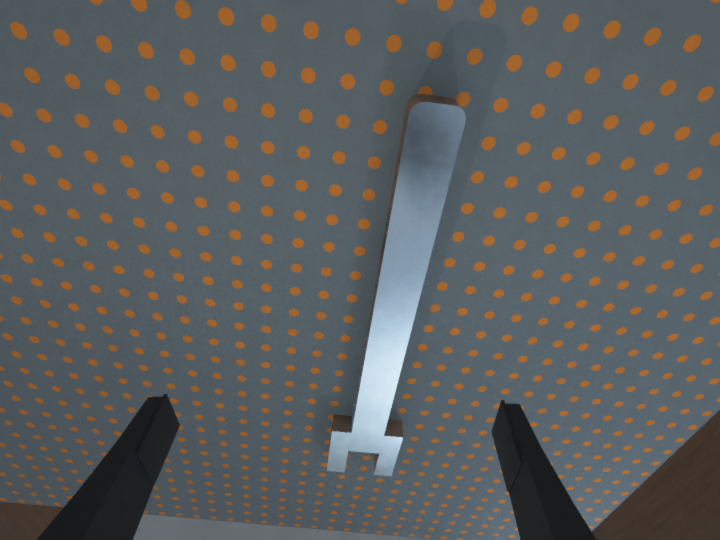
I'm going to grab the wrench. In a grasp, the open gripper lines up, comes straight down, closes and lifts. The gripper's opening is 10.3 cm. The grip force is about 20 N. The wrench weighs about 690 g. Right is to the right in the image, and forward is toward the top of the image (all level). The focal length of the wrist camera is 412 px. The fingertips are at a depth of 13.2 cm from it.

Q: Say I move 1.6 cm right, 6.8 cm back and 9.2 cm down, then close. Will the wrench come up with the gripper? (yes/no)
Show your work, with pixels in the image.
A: Open fingertips: (290, 348) and (463, 351)
Their height above the table: 0.4 cm
Way in: clear.
The fingers overlap it by 0.9 cm from their tips.
Width at the pads: 2.3 cm
Once gripped, the pads press on it about 5° from head-on.
Weight: about 690 g
Center of mass: (382, 356), 0.3 cm horizontally from the middle of where it's gripped
The pads can hold that.
Answer: yes

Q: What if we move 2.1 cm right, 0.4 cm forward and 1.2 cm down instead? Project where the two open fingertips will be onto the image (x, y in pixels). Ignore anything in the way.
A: (244, 373) and (551, 379)

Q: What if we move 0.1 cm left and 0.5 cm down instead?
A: (175, 397) and (487, 403)

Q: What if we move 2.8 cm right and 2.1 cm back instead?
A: (267, 448) and (564, 454)

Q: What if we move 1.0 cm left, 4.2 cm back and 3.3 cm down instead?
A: (205, 404) and (436, 409)
